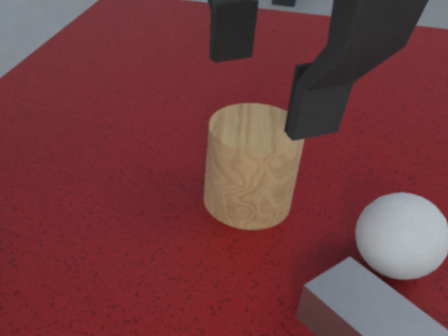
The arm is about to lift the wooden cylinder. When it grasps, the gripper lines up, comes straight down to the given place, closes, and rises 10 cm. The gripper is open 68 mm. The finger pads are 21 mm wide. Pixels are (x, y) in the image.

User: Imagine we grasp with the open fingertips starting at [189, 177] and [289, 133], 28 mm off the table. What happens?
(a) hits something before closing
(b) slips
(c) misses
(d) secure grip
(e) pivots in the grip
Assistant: d
